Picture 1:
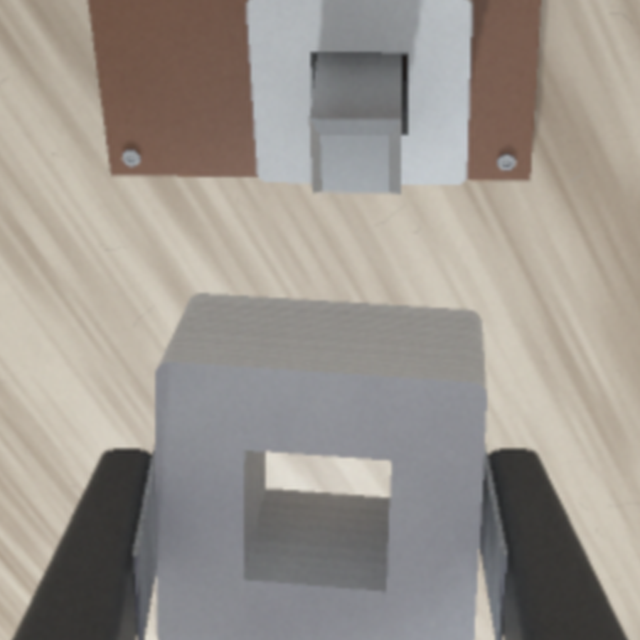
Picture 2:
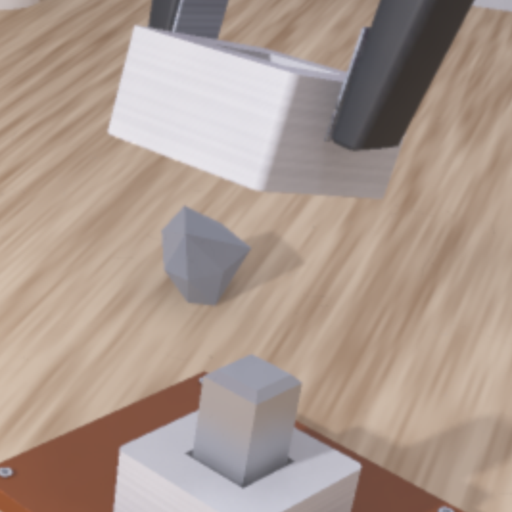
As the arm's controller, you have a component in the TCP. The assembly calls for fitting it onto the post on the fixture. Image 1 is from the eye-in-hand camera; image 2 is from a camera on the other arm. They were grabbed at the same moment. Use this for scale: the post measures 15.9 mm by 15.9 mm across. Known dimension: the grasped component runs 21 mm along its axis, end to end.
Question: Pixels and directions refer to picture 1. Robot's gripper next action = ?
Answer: Swing the component's rear end 3° right and 16° to the far side, pivoting on its leading end. Move the component 12 mm to the near side. Then push it straight on.
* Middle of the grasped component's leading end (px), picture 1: (330, 434)
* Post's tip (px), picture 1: (355, 163)
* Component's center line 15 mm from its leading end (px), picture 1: (320, 495)
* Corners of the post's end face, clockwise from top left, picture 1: (320, 134), (388, 135), (389, 191), (322, 191)
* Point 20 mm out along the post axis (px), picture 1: (350, 234)
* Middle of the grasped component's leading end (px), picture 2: (244, 166)
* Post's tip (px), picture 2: (254, 371)
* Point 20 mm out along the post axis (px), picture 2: (267, 292)
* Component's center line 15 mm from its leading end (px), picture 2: (267, 90)
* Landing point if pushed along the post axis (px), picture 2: (212, 385)
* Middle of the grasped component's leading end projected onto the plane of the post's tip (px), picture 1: (347, 219)
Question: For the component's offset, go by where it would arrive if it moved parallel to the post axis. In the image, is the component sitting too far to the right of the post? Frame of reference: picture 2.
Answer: No
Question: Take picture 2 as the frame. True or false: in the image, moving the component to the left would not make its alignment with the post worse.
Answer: False
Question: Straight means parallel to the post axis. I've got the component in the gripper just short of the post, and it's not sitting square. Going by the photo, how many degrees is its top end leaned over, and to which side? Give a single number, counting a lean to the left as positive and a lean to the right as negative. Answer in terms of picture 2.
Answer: -8°
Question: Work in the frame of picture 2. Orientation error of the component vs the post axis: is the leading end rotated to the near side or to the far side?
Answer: Near side
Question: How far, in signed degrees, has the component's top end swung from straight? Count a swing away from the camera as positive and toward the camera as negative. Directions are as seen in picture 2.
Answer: +14°
